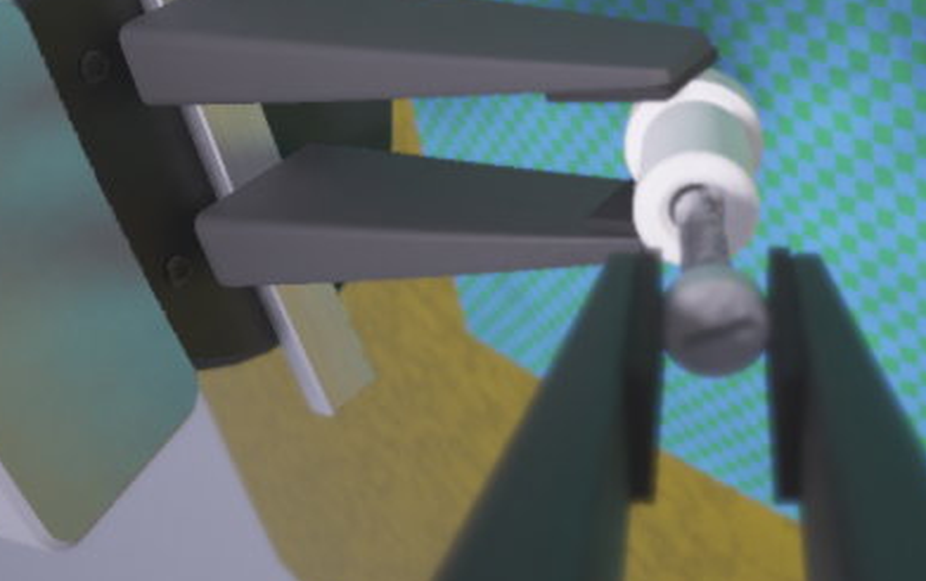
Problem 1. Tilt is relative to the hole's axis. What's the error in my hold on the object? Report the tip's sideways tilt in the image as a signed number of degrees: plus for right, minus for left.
-2°

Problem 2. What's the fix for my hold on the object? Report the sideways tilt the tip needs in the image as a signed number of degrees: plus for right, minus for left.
2°

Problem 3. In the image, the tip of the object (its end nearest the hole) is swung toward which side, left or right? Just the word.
left

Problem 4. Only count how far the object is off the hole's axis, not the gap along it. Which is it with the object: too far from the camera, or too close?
Too close to the camera, 1 mm.

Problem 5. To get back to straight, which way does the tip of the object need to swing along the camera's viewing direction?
Toward the camera

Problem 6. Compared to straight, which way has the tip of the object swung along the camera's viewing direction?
Away from the camera
